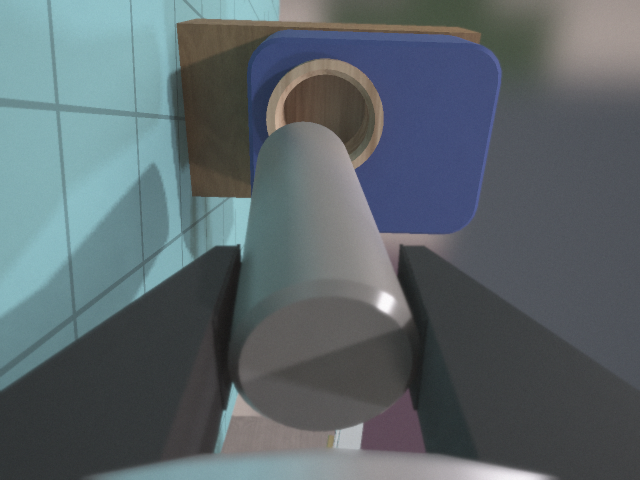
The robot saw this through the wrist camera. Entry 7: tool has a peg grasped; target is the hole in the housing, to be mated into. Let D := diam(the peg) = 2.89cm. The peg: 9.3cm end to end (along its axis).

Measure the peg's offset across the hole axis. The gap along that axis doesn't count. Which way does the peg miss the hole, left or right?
left
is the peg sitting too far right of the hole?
no
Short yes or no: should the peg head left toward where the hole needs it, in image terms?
No
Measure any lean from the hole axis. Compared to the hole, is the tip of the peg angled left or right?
Left.
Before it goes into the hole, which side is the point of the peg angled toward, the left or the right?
It's angled toward the left.
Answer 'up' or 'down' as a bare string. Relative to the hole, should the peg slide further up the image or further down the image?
up
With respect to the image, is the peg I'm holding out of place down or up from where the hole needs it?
down
